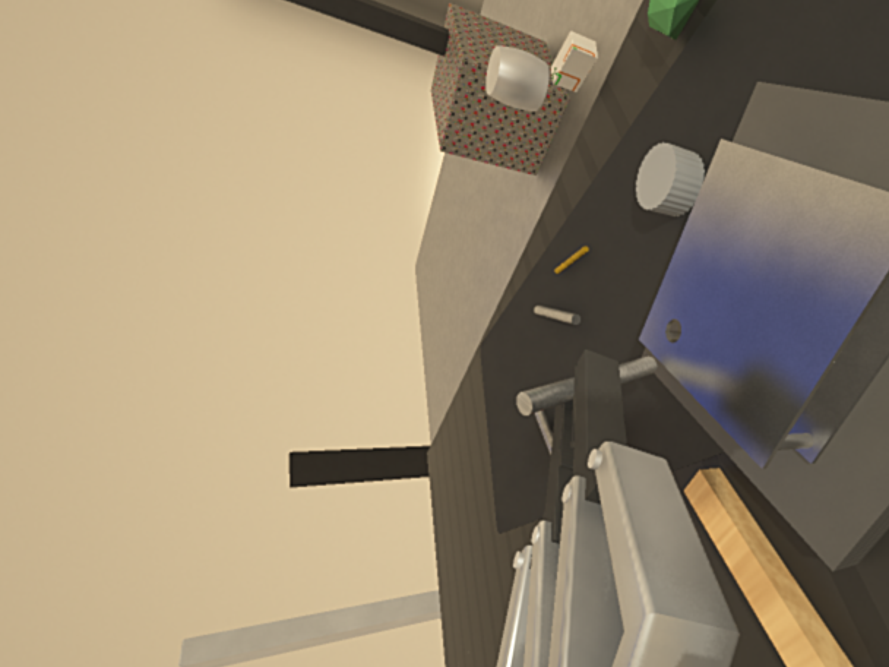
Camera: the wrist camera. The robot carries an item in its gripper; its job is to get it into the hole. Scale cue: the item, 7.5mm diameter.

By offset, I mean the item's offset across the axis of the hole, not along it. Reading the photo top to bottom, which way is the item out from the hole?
Toward the bottom
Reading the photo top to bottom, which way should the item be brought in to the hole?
Toward the top
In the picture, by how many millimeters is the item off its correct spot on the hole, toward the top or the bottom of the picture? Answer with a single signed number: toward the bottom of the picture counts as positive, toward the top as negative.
+15 mm
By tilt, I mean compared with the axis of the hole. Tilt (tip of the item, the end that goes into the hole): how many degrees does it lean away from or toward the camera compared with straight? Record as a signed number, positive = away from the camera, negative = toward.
17°
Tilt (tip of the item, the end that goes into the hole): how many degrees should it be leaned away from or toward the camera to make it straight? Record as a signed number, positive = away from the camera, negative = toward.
-17°
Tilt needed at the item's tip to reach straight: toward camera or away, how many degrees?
Toward, 17°
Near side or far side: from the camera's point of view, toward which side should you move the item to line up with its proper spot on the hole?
Near side
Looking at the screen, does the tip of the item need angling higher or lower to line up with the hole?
Lower
